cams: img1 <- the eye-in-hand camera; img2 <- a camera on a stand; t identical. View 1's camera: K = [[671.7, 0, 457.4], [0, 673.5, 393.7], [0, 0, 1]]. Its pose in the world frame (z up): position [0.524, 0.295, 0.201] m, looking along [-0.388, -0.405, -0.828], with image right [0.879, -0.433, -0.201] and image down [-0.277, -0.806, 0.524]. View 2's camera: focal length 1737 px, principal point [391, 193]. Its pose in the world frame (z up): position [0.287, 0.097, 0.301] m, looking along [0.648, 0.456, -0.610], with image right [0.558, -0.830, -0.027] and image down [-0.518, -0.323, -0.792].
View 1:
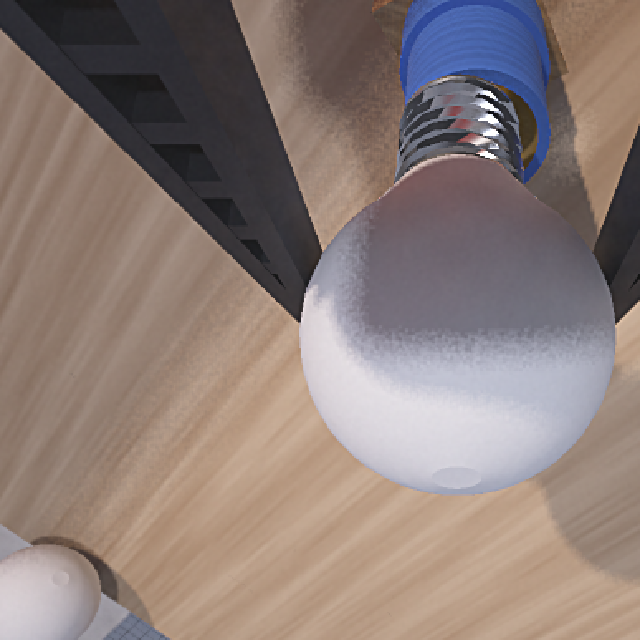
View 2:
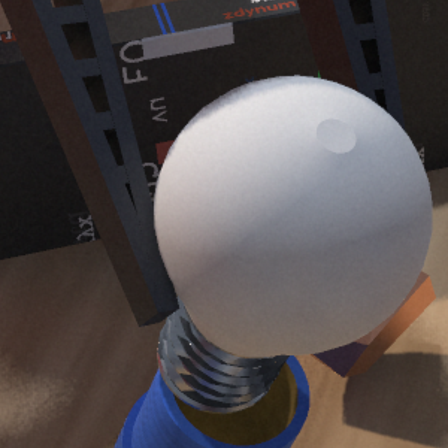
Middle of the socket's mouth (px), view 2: [235, 387]
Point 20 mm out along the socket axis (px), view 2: [261, 338]
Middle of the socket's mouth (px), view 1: [476, 140]
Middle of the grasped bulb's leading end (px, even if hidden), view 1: [459, 127]
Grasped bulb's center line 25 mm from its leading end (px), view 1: [458, 207]
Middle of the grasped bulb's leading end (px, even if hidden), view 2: [214, 362]
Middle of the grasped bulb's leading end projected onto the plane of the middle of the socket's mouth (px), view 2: [210, 370]
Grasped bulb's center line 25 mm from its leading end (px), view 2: [246, 302]
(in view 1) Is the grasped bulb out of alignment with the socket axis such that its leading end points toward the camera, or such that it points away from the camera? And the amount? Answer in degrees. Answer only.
2° toward
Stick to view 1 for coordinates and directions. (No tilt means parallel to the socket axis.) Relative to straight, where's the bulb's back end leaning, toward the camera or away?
It's leaning away from the camera.
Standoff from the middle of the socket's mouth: 3.2 mm
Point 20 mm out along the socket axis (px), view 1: [477, 198]
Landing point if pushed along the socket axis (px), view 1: [459, 118]
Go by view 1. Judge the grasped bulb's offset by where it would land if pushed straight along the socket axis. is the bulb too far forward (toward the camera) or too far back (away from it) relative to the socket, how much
too far forward, 5.4 mm
